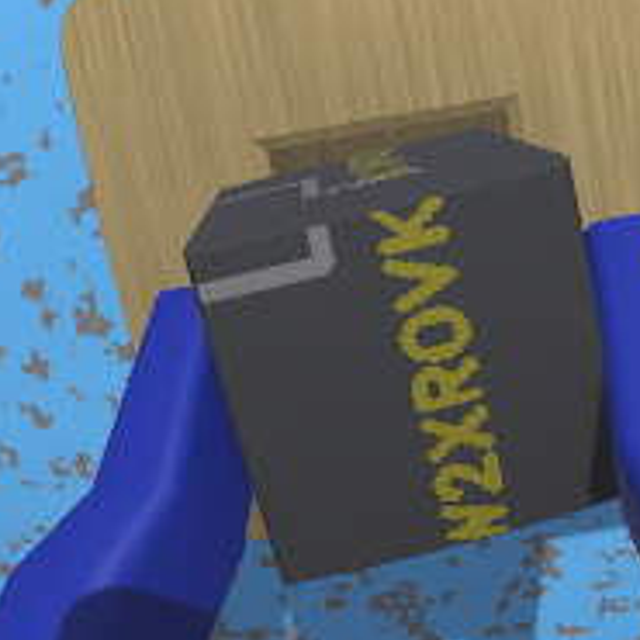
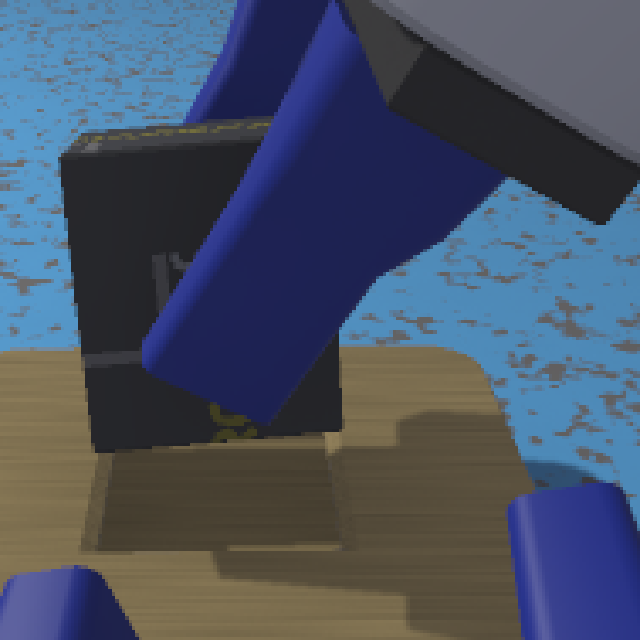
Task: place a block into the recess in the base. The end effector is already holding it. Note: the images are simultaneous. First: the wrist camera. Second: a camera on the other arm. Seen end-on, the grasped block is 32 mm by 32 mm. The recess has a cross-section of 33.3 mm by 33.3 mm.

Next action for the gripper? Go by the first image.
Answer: Swing the block's rear end 8° left and 7° away from the camera, pivoting on its leading end. Roll it 3° clockwise, as seen from its rear end. Shift the block 2.9 mm right. Then slide it straight in.
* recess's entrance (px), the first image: (406, 248)
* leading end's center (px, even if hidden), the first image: (379, 282)
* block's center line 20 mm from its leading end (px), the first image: (397, 329)
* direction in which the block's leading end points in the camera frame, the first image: [-0.06, -0.09, 0.99]
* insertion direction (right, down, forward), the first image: [0.08, -0.19, 0.98]
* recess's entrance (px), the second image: (219, 480)
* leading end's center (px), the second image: (215, 406)
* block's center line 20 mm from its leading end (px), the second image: (203, 265)
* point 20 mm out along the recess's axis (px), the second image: (218, 356)
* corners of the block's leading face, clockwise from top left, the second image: (111, 385), (314, 366), (339, 431), (97, 453)
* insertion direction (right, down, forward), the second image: [0.01, 0.90, 0.44]
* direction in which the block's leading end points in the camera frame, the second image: [0.08, 0.96, 0.28]
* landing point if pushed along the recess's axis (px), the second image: (217, 491)
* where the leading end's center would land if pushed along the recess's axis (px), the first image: (384, 249)
